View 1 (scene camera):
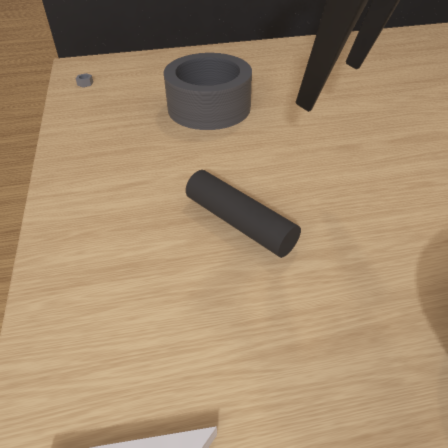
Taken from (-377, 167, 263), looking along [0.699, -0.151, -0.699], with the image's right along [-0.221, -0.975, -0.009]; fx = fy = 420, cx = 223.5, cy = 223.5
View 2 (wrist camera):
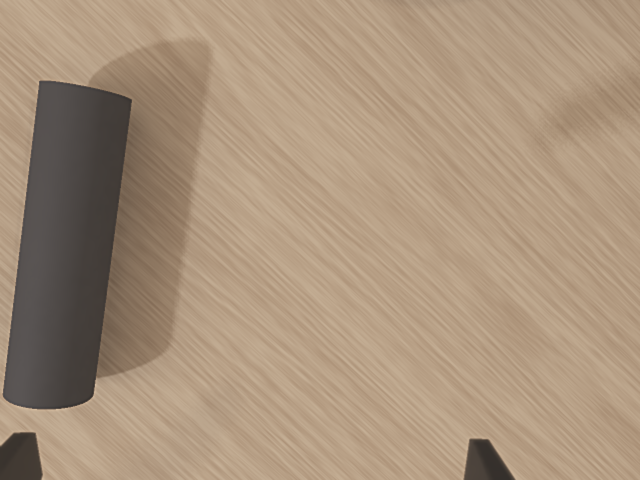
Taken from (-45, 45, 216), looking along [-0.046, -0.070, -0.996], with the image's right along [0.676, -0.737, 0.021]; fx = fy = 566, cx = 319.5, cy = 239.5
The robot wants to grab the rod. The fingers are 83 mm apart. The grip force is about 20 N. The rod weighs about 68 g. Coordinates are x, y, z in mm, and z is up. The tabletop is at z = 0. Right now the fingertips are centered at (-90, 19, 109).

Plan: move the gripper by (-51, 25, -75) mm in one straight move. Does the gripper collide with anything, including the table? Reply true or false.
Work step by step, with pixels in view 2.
Path of the gripper's tip: (254, 457) to (113, 413)
Height above the table: 109 mm to 35 mm
Nothing is in the way.
Answer: false

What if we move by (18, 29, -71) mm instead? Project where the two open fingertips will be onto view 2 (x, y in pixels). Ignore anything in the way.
(111, 249) and (375, 254)

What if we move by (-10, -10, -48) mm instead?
(123, 424) and (418, 429)

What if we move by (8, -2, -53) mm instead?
(152, 354) and (440, 359)
